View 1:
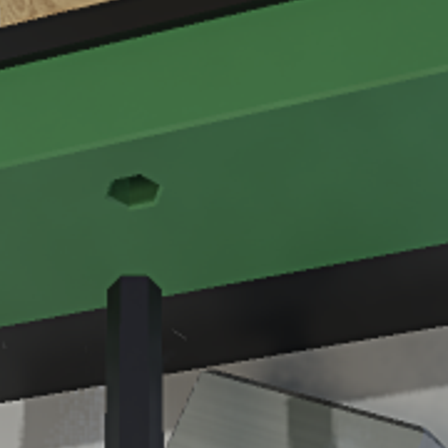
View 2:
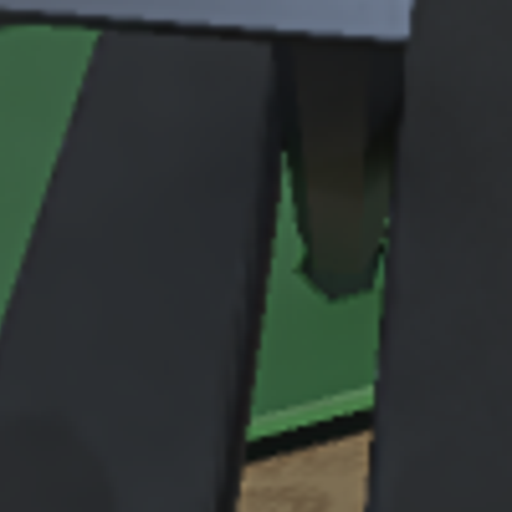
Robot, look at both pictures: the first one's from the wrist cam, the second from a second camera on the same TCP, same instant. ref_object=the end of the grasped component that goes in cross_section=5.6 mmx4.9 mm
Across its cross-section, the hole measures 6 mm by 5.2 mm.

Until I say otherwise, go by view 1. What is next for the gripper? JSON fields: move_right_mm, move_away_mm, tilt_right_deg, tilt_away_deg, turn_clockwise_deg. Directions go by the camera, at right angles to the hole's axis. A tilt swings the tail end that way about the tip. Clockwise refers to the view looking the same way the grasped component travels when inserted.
{"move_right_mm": 0.0, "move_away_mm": 0.0, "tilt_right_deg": 0, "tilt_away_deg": 0, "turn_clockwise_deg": -19}
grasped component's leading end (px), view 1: (134, 286)
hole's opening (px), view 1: (134, 193)
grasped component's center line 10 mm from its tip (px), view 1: (134, 371)
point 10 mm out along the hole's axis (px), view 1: (134, 268)
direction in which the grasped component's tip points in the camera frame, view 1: [0.00, -0.73, 0.68]
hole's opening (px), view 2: (341, 256)
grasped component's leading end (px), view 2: (341, 234)
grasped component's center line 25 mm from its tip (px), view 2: (340, 178)
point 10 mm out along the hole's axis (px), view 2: (341, 238)
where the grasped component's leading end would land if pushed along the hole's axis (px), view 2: (341, 256)
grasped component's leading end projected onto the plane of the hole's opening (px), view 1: (134, 192)
